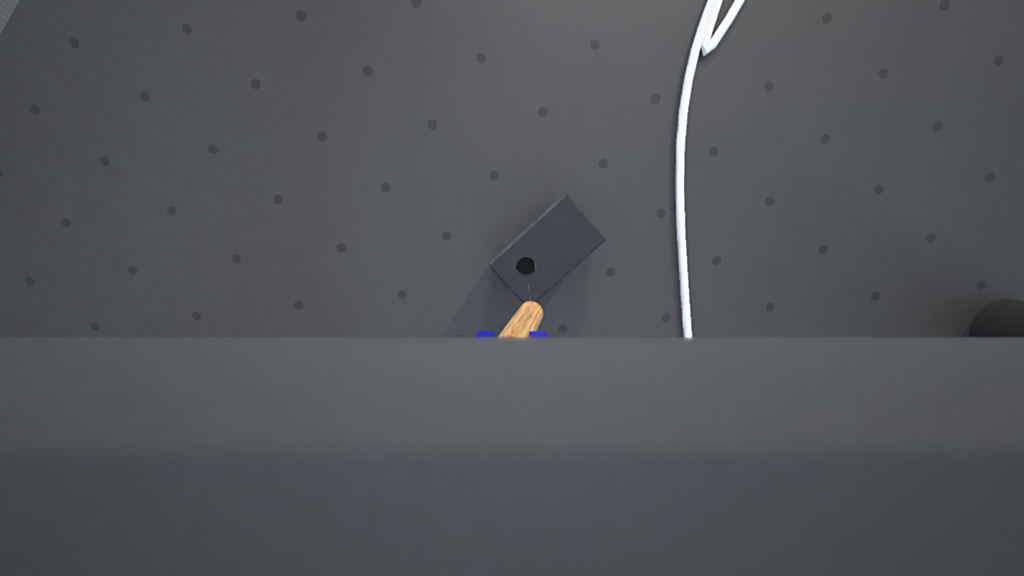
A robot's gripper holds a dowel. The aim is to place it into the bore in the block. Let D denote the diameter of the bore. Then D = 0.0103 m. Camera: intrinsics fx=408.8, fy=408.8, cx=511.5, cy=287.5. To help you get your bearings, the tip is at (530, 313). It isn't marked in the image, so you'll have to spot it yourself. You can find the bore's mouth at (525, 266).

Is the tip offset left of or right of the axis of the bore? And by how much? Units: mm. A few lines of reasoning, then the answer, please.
Tip at (530, 313), bore at (525, 266)
Gap along the axis ≈ 66.4 mm
Pushed straight in, it lands at (525, 285)
Its miss has a component of 0.8 px left
Scale that way ≈ 1.93 px/mm
Offset = 0.8 / 1.93 = 0.4 mm
So: left, 0.4 mm
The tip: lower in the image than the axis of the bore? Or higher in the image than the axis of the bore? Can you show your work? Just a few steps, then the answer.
Tip at (530, 313), bore at (525, 266)
Gap along the axis ≈ 66.4 mm
Pushed straight in, it lands at (525, 285)
Its miss has a component of 18.0 px down in the image
Scale that way ≈ 1.92 px/mm
Offset = 18.0 / 1.92 = 9.4 mm
So: lower
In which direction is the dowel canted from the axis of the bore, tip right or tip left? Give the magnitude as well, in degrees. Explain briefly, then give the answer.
Tip at (530, 313)
30 mm back along its center line: (517, 336)
If it were straight, that would be at (535, 336)
The difference has a component of 18.6 px left
At about 3.48 px/mm, that's 18.6 / 3.48 = 5.3 mm
Its back end leans asin(5.3 / 30) = 10° that way, so its tip points right
So: right, 10°
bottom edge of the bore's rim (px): (525, 276)
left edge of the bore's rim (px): (516, 266)
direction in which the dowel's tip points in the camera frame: [0.18, -0.17, 0.97]
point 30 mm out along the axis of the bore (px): (528, 274)
